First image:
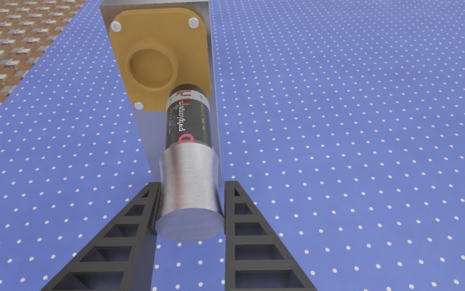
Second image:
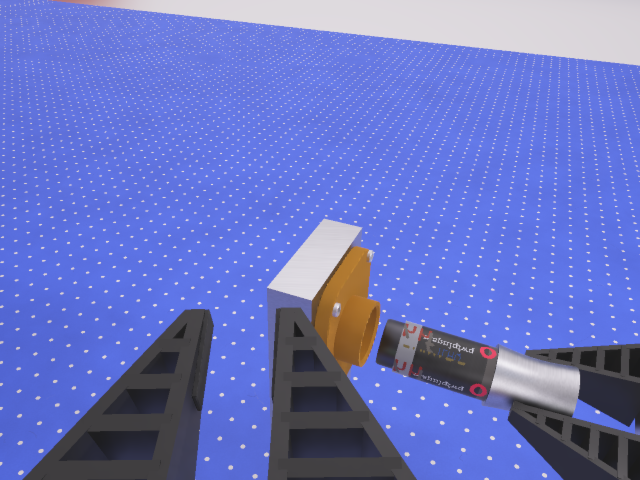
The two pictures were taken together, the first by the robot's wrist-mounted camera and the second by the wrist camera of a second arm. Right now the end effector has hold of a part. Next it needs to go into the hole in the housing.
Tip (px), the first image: [187, 98]
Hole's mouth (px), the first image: [151, 70]
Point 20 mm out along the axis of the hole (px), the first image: [144, 92]
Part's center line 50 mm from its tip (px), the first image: [189, 170]
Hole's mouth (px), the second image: [370, 334]
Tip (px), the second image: [382, 340]
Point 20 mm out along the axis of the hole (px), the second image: [420, 349]
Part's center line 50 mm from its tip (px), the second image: [500, 377]
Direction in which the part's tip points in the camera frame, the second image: [-0.94, -0.26, 0.23]
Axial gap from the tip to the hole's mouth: 1.2 mm
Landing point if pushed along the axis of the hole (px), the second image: [379, 339]
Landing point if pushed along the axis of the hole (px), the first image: [188, 96]
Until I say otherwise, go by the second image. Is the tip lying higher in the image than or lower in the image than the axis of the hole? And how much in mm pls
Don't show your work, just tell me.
Lower, 1.1 mm
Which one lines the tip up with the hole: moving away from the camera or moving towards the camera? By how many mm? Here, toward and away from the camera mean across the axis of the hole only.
Towards, 23.7 mm
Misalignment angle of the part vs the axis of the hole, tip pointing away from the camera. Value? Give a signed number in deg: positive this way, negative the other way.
-5.7
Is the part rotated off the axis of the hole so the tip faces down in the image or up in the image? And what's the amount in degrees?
Up, 0.7°
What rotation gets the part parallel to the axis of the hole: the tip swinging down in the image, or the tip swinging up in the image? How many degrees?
Down, 0.7°
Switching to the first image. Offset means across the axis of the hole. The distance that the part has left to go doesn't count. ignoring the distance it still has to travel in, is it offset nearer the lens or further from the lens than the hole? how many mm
further from the lens, 10.6 mm
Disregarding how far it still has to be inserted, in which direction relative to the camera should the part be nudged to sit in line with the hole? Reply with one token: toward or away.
toward
